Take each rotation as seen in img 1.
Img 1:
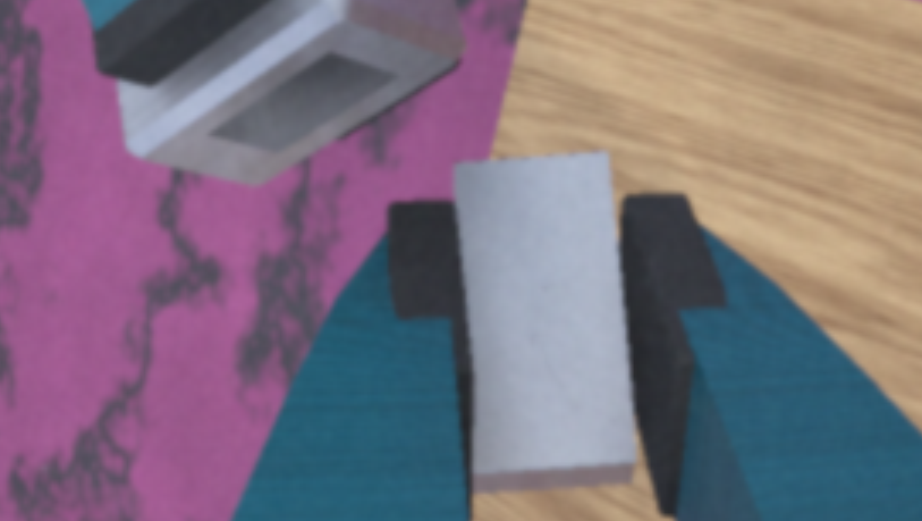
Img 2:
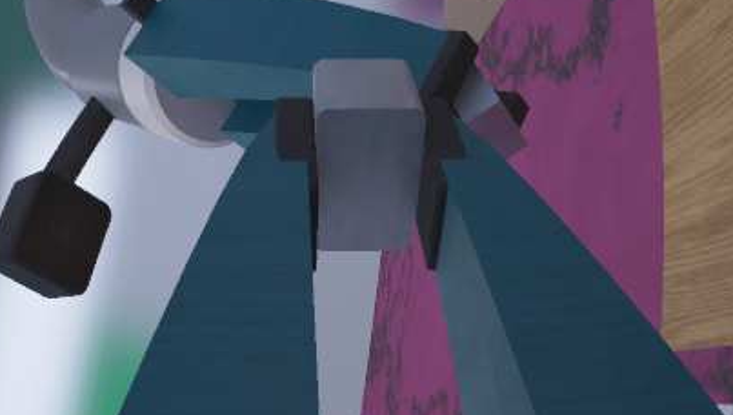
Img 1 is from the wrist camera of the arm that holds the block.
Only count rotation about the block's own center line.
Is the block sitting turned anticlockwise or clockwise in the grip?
anticlockwise
